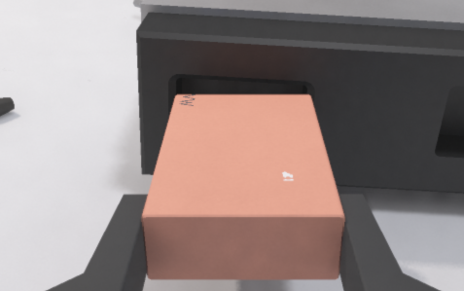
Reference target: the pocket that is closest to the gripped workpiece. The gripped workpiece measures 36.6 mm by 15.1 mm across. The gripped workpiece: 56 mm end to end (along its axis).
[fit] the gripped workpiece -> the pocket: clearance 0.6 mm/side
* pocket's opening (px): (240, 110)
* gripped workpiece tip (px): (243, 119)
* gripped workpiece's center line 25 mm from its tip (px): (243, 165)
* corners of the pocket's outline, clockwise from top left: (175, 80), (308, 88), (302, 138), (175, 131)
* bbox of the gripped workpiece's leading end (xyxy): [175, 94, 311, 144]
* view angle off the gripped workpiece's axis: 25°
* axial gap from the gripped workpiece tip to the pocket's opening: 8.7 mm
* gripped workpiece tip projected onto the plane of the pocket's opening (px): (244, 106)
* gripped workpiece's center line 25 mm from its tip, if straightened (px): (240, 166)
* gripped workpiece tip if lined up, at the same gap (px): (239, 123)
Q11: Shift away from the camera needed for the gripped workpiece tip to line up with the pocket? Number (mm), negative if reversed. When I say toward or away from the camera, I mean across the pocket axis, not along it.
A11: 1.3
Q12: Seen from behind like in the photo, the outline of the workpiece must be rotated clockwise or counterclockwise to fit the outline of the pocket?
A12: clockwise
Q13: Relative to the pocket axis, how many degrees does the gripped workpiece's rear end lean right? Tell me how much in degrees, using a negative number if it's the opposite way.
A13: 2
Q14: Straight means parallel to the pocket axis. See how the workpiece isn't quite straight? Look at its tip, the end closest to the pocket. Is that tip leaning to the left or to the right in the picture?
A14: Left
